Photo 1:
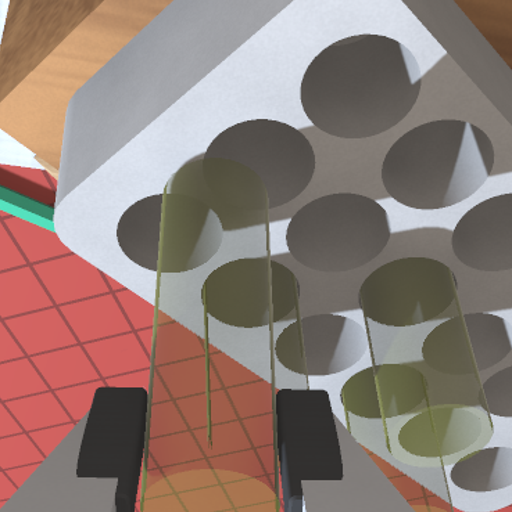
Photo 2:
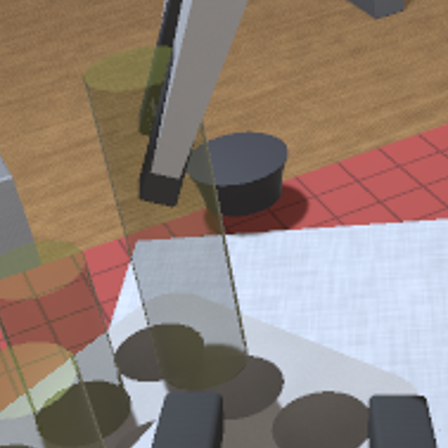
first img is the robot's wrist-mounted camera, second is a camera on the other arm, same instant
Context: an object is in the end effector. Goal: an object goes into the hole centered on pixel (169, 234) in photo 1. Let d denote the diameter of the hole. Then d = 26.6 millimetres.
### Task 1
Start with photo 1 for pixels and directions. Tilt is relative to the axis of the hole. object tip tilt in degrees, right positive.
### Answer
2

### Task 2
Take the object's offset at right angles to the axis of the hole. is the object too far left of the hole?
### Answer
no

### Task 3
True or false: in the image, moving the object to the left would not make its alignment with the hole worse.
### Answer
True

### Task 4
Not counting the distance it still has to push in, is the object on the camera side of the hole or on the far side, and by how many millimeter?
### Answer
On the camera side, 13 mm.
